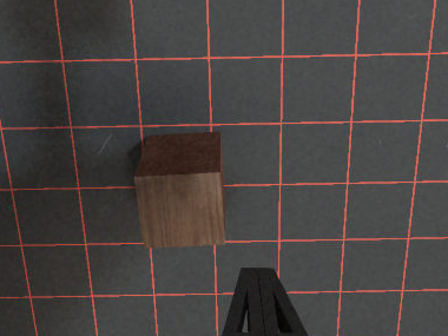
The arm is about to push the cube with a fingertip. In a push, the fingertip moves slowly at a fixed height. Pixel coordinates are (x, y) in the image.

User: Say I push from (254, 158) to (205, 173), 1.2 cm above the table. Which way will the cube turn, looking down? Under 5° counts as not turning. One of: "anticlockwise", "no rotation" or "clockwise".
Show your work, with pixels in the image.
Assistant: In the image, it goes mostly left.
The center of mass is at (184, 186). Projected to the push's height, it's at (185, 178).
The push's line passes through the center of mass.
Pushing left, through the center of mass, slides it with almost no turn.
Answer: no rotation
